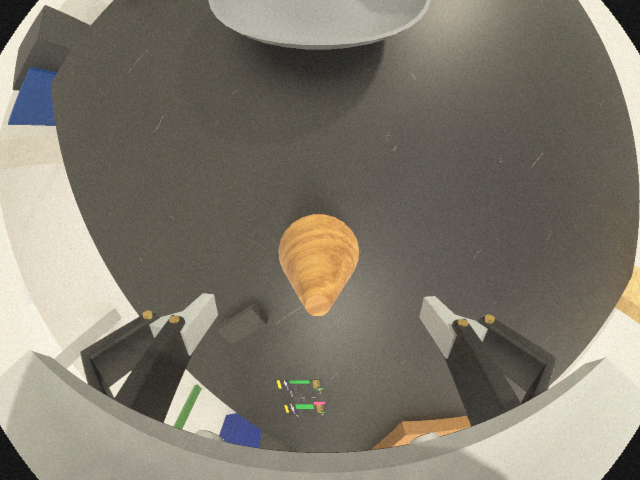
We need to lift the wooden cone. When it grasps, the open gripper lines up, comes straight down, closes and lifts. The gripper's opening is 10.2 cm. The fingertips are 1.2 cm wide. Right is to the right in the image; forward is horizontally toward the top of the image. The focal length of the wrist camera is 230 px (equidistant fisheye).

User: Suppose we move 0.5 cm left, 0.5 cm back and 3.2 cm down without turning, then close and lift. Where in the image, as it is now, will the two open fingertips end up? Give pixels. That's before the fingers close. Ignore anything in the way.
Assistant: [230, 285] and [393, 288]

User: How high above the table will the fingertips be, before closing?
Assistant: 5.6 cm

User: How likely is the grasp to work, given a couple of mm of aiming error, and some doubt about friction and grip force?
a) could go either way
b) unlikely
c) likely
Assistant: c

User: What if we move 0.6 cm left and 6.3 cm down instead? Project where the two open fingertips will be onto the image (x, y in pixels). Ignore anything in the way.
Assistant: [242, 261] and [381, 263]

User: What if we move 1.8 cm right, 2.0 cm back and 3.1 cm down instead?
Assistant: [266, 309] and [422, 307]

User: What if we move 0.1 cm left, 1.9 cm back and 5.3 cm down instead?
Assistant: [248, 290] and [388, 292]

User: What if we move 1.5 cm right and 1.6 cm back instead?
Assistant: [249, 334] and [440, 330]

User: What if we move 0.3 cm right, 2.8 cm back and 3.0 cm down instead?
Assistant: [246, 318] and [401, 319]

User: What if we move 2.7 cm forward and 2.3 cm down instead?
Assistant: [225, 240] and [412, 243]

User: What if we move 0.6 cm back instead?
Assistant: [218, 315] and [419, 317]

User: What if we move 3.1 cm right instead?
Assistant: [275, 309] and [470, 302]
